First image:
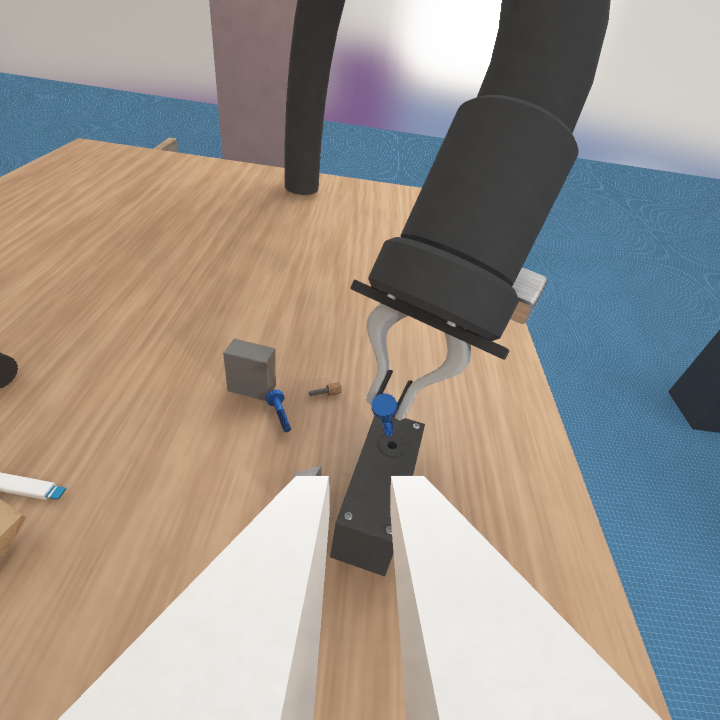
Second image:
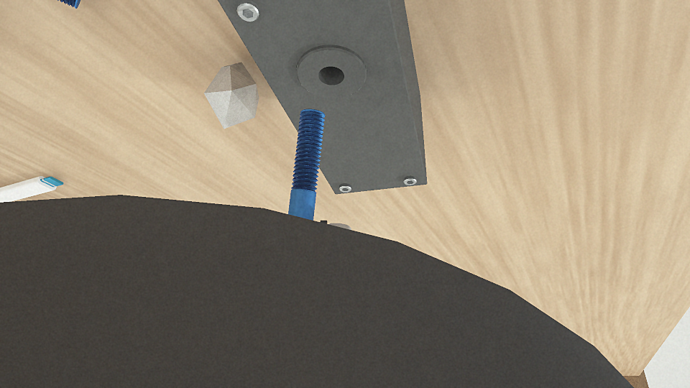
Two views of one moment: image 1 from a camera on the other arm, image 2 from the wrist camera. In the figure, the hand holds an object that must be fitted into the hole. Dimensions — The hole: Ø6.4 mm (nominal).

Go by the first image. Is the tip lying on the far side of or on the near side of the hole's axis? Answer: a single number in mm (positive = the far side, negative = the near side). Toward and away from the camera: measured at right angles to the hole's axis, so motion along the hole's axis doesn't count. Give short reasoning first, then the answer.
The first image: tip at (388, 431), hole at (392, 445)
The second image: tip at (312, 113), hole at (331, 76)
Let g be the gap along the axis, d the offset away from the first image's camera, and s the offset to the right in the first image
s ≈ -3.9 mm
In the first image it looks 7.3 mm out along the axis: 0.63 g + 0.78 d + 0.01 s = 7.3
In the second image it looks 8.6 mm out along the axis: 0.72 g - 0.65 d - 0.25 s = 8.6
Solving: g = 11.0 mm, d = 0.5 mm
Answer: 0.5
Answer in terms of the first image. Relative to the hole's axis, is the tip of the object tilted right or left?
right
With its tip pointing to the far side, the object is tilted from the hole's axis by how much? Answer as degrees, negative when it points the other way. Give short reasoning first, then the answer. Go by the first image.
Tip at (388, 431)
30 mm back along its center line: (384, 409)
If it were straight, that would be at (397, 398)
The difference has a component of 11.4 px to the near side
At about 1.27 px/mm, that's 11.4 / 1.27 = 9.0 mm
Its rear end leans asin(9.0 / 30) = 17° that way, so its tip points to the far side
Answer: 17
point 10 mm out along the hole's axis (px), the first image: (394, 435)
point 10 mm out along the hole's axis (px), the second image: (329, 108)
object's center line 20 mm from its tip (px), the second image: (303, 197)
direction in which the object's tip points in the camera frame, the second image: [0.10, -0.98, 0.15]
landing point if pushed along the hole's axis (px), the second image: (315, 77)
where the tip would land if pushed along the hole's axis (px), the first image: (386, 442)
